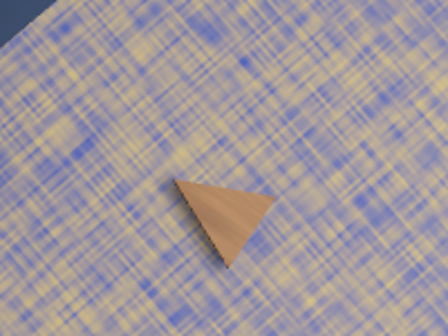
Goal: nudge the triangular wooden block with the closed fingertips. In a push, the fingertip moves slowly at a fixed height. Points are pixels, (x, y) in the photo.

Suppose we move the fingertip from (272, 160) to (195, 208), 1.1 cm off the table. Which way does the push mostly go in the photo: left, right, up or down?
left

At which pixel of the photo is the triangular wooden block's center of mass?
(225, 215)

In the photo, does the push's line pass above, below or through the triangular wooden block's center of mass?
Above it

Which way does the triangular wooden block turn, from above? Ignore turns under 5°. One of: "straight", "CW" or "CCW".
CCW
